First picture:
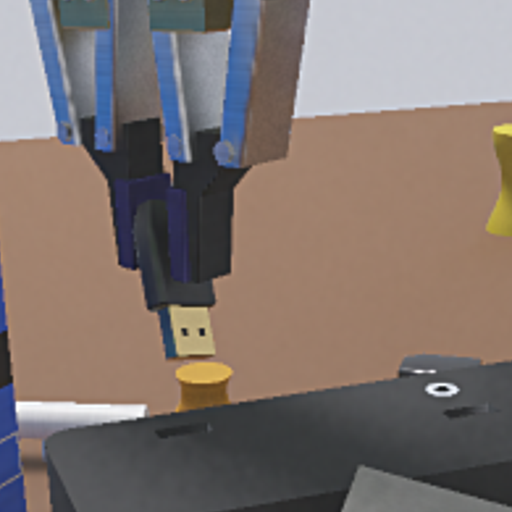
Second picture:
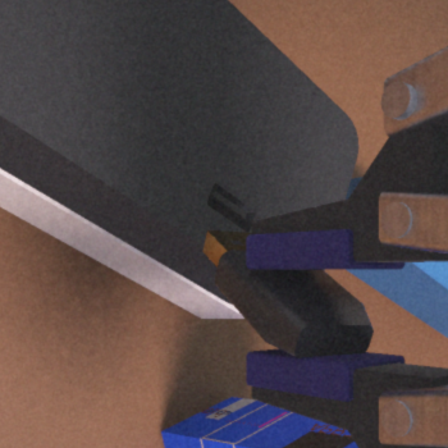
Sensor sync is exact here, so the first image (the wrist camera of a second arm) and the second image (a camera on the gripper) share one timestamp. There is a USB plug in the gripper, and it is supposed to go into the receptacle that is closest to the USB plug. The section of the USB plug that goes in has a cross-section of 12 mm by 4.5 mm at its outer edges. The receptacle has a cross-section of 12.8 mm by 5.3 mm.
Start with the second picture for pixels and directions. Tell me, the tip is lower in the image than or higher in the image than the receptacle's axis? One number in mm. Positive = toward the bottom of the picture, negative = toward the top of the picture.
6.7
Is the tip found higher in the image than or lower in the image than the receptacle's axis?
lower
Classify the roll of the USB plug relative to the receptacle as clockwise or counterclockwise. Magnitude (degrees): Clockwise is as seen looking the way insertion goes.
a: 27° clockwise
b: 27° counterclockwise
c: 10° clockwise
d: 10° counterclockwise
b
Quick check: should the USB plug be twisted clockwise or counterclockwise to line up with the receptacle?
clockwise
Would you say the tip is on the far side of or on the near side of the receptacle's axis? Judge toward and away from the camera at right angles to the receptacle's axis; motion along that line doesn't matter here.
near side
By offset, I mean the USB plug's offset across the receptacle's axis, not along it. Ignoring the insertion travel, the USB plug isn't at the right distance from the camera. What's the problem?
It's too close to the camera.
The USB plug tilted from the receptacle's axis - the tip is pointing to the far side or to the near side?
far side
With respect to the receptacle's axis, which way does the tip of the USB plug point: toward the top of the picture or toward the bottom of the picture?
up
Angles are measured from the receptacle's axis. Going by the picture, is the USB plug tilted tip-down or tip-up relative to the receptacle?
tip-up
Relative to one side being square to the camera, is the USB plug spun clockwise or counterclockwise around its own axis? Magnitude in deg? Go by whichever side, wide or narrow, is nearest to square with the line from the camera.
36° counterclockwise
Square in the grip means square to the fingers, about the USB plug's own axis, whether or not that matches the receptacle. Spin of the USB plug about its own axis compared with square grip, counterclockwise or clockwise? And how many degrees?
2° clockwise
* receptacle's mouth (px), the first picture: (183, 430)
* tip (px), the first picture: (191, 358)
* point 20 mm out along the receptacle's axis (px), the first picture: (180, 347)
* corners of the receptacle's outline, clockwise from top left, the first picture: (153, 430), (207, 421), (214, 430), (160, 439)
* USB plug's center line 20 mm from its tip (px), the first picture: (176, 275)
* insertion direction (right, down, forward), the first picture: [0.04, 0.89, 0.45]
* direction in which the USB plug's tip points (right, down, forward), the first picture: [0.18, 0.98, -0.07]
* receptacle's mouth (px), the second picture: (231, 208)
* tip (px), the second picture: (233, 242)
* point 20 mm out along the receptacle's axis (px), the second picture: (301, 197)
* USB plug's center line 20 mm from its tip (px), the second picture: (282, 290)
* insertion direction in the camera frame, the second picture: [-0.70, 0.04, 0.71]
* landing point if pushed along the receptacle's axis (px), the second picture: (192, 246)
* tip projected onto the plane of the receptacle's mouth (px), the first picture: (193, 406)
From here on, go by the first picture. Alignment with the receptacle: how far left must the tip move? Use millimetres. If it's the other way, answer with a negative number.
2.4
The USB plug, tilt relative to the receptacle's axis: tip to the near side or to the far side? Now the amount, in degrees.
31° to the near side
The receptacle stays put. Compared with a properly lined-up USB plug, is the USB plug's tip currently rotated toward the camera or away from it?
The tip is rotated 31° toward the camera.
